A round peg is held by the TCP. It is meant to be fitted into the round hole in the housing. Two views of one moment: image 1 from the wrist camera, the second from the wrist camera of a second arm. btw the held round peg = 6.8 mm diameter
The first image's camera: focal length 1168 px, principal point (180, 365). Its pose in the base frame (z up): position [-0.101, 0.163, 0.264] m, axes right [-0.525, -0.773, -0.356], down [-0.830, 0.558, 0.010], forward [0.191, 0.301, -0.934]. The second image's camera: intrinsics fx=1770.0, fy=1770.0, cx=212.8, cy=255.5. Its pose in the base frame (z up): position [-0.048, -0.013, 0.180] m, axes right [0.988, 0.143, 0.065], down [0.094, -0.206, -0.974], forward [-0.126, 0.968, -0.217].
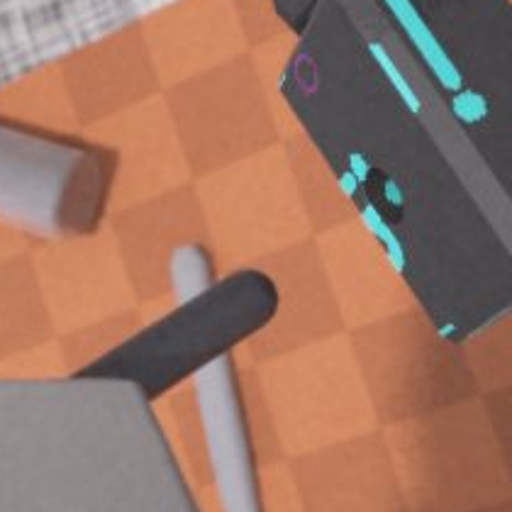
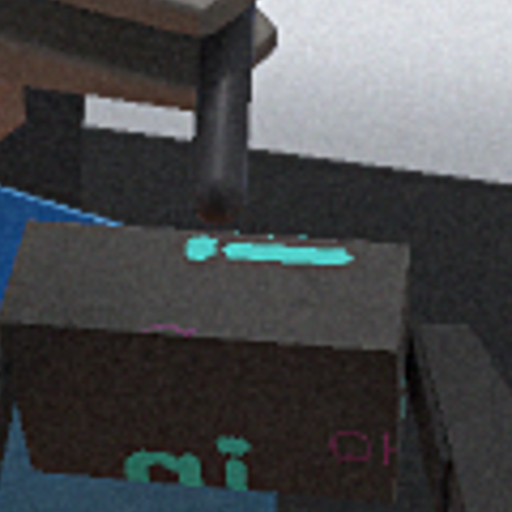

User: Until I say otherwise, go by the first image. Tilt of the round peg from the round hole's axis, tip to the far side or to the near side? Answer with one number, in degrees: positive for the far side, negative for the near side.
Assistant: 8

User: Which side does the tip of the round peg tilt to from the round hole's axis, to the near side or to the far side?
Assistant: far side

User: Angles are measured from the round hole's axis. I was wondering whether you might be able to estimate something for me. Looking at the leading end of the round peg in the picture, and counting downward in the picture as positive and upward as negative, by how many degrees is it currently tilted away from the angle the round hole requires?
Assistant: -4°

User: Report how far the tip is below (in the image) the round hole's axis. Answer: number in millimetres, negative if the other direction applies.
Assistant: 2.8

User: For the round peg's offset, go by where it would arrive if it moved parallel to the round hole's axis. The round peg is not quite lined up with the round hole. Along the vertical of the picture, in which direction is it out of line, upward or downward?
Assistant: Downward

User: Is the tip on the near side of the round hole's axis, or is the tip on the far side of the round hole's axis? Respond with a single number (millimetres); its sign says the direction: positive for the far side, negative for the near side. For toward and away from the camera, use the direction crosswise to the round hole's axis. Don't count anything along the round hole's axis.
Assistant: 0.5
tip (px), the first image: (269, 285)
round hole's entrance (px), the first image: (381, 197)
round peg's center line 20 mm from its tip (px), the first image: (129, 376)
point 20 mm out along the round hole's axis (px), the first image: (238, 273)
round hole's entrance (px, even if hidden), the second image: (214, 323)
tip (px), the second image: (215, 217)
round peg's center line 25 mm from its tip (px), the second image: (225, 59)
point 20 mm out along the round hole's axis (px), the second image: (240, 195)
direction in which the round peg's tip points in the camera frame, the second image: [-0.05, 0.81, -0.59]
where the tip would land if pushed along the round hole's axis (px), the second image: (192, 328)
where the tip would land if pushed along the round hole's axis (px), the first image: (390, 219)
